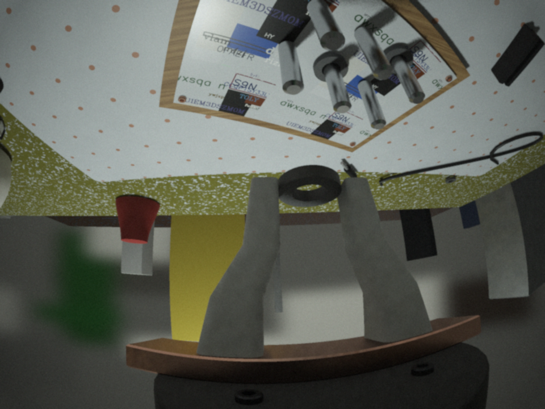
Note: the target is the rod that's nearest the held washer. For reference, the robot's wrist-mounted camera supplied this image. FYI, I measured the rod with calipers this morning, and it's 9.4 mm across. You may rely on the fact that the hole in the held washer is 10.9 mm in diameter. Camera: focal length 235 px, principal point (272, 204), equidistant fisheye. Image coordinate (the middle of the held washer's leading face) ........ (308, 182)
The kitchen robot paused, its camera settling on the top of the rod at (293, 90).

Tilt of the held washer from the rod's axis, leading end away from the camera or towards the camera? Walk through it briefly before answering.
If it were straight, the held washer would be seen about 68° from end-on
It's seen about 60° from end-on
Its back end leans 68 - 60 = 8° towards the camera, so its leading end points away from the camera
Final answer: away

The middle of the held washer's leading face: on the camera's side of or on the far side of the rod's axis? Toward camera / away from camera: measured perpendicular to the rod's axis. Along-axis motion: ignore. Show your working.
Leading end at (308, 182), rod at (293, 90)
Gap along the axis ≈ 45.4 mm
Pushed straight on, it lands at (294, 81)
Its miss has a component of 8.5 px towards the camera
Scale that way ≈ 1.66 px/mm
Offset = 8.5 / 1.66 = 5.1 mm
Final answer: camera's side
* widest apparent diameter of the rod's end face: 14 px
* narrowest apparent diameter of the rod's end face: 10 px
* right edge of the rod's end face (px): (300, 89)
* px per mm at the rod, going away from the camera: 1.6
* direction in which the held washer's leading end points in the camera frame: [-0.02, -0.91, 0.42]
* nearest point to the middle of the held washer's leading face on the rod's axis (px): (306, 188)
